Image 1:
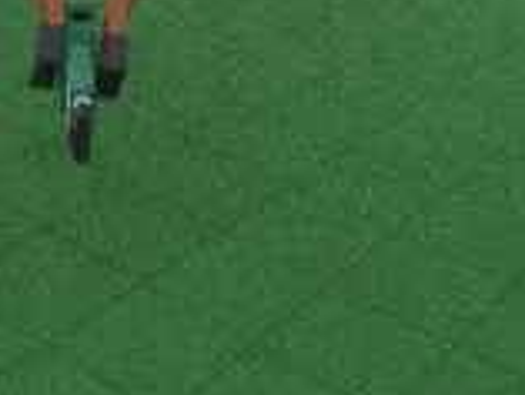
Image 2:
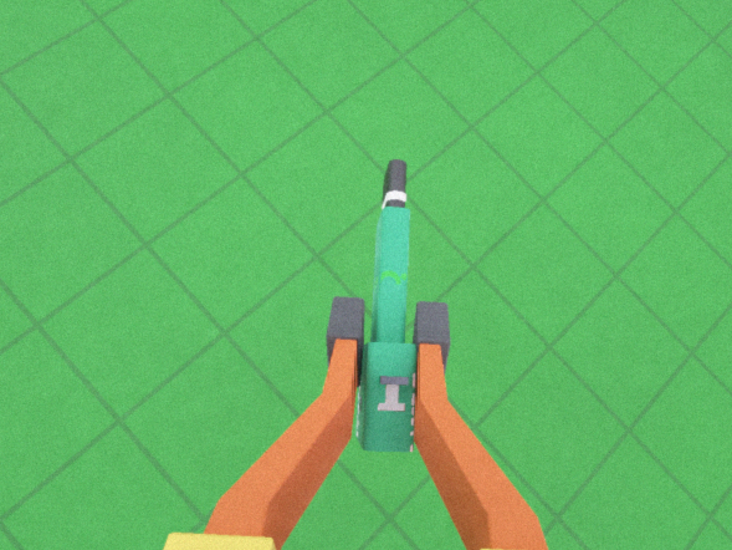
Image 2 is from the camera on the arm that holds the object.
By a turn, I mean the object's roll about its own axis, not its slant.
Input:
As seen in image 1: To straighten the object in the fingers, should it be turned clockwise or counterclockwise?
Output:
Clockwise

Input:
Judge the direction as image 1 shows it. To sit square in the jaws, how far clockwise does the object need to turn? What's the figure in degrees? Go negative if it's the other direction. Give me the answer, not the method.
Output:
7
